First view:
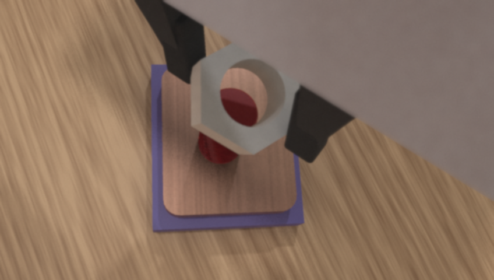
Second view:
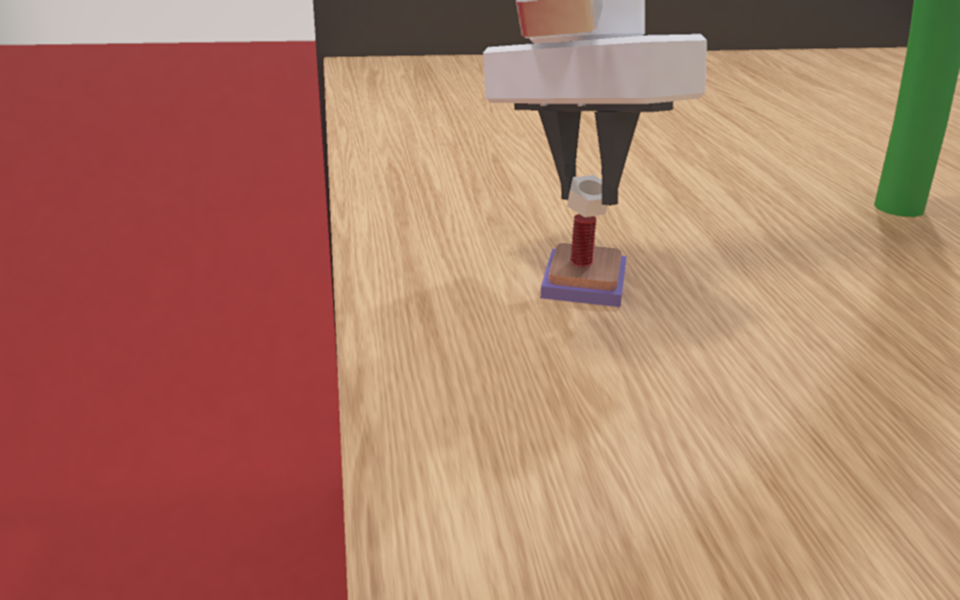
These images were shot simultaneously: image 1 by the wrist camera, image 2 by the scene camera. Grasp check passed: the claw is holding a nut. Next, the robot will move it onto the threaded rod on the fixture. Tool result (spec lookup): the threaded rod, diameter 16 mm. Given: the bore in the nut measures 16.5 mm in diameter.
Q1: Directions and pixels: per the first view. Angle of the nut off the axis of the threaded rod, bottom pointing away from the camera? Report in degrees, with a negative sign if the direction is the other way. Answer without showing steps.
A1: 10.4
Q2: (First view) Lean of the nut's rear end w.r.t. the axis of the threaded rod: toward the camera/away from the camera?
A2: Toward
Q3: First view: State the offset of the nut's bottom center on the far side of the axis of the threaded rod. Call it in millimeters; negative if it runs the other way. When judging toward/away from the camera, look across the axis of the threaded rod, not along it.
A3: 0.9
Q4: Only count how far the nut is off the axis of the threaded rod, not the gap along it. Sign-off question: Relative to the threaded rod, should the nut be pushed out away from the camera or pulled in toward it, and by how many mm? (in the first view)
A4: In toward the camera, 0.9 mm
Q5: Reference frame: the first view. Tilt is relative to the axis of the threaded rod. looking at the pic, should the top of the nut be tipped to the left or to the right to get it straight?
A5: left
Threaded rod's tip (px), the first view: (231, 112)
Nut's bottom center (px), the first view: (238, 98)
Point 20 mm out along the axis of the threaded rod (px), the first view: (241, 86)
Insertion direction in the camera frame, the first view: [-0.15, 0.26, 0.95]
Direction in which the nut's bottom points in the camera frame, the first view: [-0.28, 0.02, 0.96]
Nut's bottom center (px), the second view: (587, 204)
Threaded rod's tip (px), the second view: (585, 217)
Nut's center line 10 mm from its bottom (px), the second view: (590, 192)
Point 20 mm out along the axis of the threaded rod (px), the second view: (587, 189)
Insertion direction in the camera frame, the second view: [-0.02, 0.88, 0.47]
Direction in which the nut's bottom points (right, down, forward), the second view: [-0.09, 0.72, 0.69]
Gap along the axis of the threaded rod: 9.2 mm
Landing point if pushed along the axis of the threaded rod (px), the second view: (586, 216)
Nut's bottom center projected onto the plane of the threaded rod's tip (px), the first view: (233, 109)
